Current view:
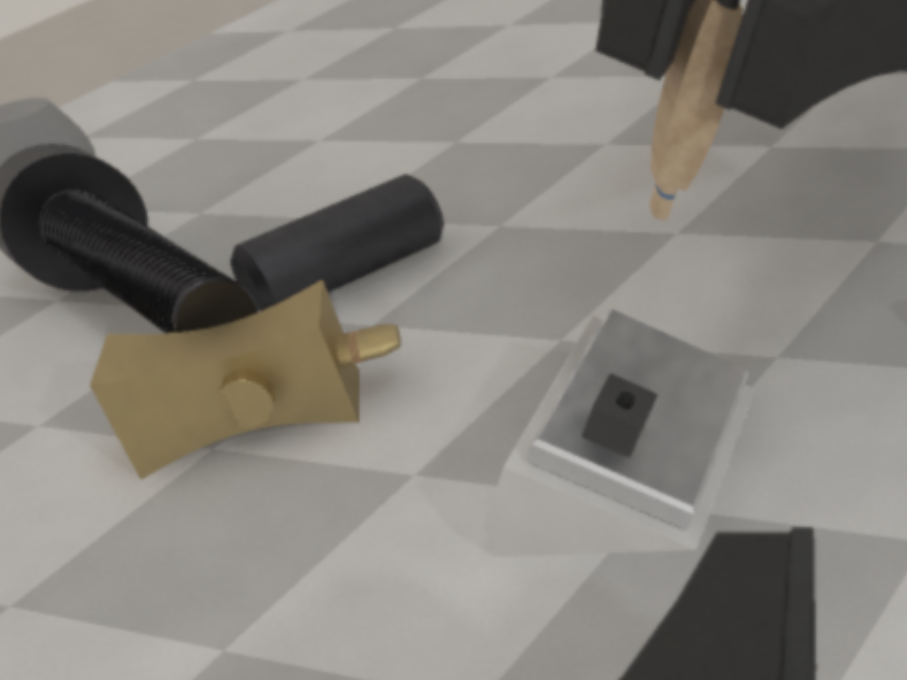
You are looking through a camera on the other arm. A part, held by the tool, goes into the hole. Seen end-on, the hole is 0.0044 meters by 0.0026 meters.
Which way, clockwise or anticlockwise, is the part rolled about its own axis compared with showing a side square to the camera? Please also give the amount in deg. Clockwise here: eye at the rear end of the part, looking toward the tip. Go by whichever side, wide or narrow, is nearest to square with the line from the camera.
Unclear from this view: probably between 1.0° anticlockwise and 30.0° anticlockwise. I'd look again from closer, or from another side.
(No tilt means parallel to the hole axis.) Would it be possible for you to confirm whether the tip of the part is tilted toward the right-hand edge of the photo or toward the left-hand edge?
It is tilted toward the right-hand edge.
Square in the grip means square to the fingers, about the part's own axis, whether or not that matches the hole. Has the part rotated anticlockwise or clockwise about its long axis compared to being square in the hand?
Anticlockwise
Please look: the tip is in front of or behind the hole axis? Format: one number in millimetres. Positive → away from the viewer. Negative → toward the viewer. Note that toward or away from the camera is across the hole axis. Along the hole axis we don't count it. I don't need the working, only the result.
2
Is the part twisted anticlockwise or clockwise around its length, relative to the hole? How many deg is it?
Hard to tell from this view: probably between 19.0° anticlockwise and 48.0° anticlockwise. I'd look again from closer, or from another side.
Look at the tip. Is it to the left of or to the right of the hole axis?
Left
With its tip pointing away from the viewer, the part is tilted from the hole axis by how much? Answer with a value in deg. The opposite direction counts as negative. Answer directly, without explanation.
-0.1
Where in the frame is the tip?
x=658, y=211
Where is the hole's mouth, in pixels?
x=625, y=400
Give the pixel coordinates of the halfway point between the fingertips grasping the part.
x=705, y=32
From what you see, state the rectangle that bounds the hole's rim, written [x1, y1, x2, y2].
[615, 391, 636, 409]
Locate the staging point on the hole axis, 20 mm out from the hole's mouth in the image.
x=669, y=289
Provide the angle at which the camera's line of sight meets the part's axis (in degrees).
61.8°
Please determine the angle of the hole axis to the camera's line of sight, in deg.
54.5°
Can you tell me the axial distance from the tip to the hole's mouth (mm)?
29 mm
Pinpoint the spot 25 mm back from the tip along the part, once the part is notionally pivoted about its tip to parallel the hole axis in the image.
x=722, y=41
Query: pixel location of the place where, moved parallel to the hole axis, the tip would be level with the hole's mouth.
x=596, y=380
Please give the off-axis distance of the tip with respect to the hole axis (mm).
5 mm
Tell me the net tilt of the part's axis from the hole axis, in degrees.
3.2°
